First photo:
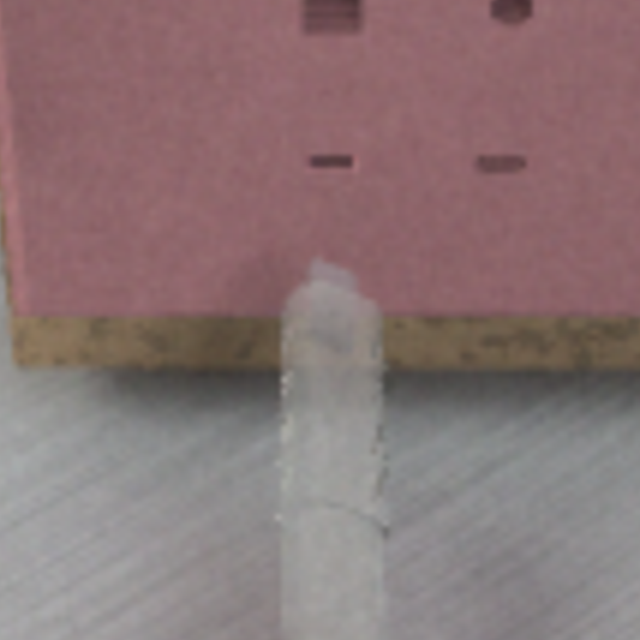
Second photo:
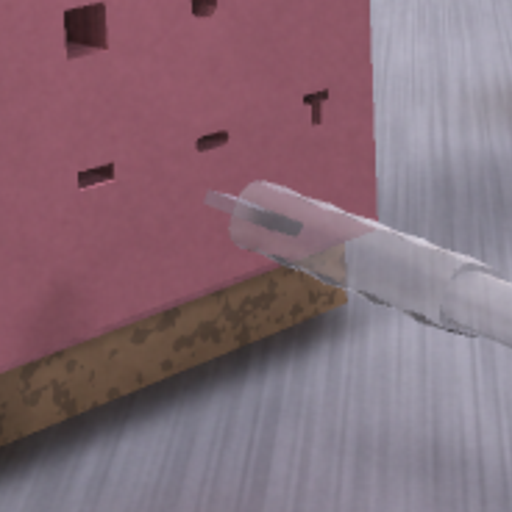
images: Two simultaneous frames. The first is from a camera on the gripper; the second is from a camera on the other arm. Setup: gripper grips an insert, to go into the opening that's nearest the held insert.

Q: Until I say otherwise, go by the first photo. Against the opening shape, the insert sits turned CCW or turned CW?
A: CW

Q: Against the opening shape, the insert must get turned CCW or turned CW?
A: CCW

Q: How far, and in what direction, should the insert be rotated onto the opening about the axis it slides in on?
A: 26 degrees counterclockwise

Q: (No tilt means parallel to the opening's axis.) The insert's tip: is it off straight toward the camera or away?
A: Toward, by 4°.

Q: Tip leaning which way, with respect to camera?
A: Toward the camera.

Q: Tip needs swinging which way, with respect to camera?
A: Away from the camera.

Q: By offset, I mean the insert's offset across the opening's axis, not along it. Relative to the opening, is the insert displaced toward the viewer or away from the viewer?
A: Toward the viewer

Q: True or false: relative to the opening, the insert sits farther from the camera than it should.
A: False

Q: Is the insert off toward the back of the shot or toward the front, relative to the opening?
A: Toward the front
